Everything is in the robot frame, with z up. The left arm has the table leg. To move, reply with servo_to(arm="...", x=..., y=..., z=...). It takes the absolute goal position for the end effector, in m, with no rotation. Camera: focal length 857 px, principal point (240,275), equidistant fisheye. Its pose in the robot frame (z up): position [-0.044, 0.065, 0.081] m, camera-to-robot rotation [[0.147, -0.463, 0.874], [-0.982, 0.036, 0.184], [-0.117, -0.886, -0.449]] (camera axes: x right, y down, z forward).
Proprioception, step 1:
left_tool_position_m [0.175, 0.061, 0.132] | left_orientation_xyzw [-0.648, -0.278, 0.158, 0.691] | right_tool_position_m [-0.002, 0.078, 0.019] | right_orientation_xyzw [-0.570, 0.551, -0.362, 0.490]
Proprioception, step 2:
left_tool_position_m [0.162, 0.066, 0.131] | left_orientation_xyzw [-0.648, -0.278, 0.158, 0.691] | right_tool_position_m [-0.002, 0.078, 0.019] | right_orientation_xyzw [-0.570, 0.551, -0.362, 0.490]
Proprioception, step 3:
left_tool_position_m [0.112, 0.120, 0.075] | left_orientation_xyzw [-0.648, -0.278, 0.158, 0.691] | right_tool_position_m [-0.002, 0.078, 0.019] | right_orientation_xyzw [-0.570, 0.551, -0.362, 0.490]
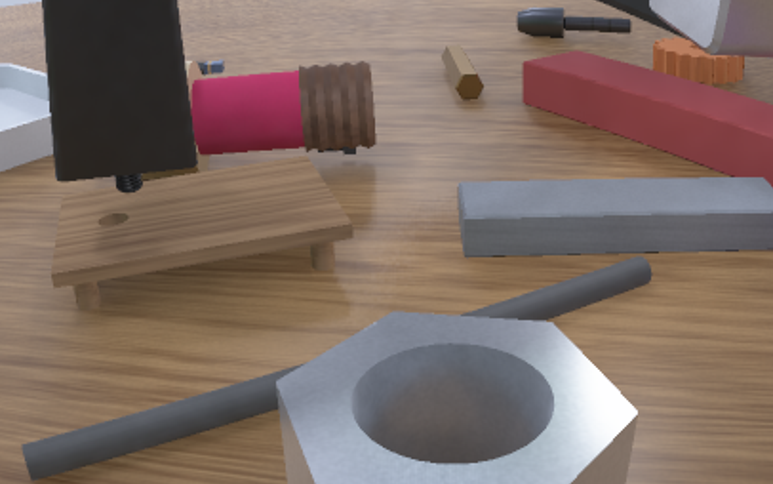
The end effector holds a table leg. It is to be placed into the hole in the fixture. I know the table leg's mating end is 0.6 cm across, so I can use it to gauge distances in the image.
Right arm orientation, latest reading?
[-0.570, 0.551, -0.362, 0.490]
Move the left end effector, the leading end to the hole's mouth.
servo_to(arm="left", x=0.109, y=0.124, z=0.069)
